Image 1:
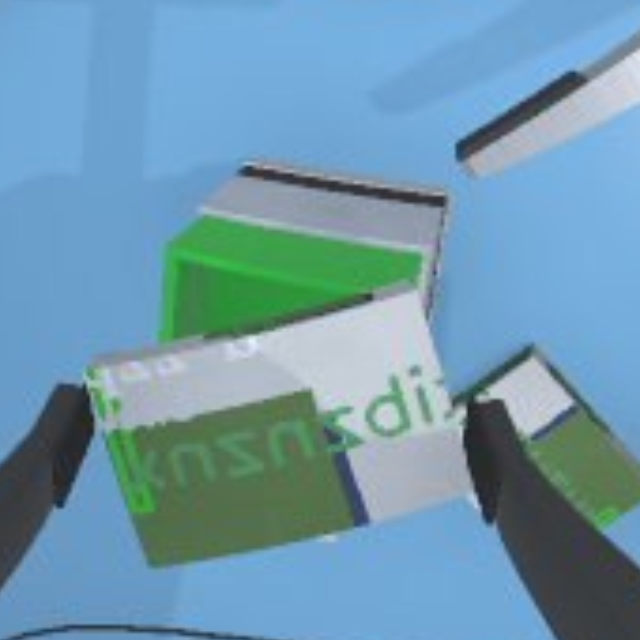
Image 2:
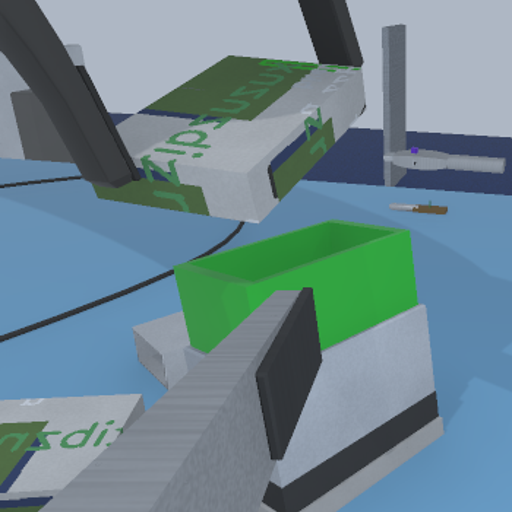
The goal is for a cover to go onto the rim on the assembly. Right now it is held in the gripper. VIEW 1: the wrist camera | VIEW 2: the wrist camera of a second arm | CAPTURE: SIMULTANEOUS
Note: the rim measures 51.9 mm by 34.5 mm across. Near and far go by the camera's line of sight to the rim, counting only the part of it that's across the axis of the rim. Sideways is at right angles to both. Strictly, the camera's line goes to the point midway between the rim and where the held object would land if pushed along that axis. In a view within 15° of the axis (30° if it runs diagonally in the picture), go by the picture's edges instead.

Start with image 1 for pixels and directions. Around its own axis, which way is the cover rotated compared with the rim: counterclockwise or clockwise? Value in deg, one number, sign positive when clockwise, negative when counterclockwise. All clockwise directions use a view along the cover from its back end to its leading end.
-24
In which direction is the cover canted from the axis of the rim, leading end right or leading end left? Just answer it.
Left
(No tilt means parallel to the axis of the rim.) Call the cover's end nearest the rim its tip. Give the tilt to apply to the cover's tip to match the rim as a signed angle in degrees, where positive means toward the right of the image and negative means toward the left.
+7°
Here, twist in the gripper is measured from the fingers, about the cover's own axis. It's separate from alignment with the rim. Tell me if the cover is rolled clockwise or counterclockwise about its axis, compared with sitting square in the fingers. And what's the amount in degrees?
Counterclockwise, 18°
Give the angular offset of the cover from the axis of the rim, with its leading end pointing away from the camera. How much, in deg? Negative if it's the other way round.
20
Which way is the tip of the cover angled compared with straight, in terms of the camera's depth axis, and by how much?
Away from the camera, 20°
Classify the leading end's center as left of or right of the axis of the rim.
Right
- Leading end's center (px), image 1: [281, 420]
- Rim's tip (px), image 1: [275, 343]
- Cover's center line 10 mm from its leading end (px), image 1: [280, 438]
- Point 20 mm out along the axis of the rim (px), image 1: [245, 388]
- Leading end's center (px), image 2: [247, 149]
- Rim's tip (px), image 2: [296, 247]
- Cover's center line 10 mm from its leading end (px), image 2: [238, 112]
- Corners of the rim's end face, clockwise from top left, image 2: [172, 266], [332, 219], [409, 229], [245, 287]
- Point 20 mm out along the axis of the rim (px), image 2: [284, 173]
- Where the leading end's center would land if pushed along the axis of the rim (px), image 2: [266, 256]
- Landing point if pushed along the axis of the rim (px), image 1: [318, 352]
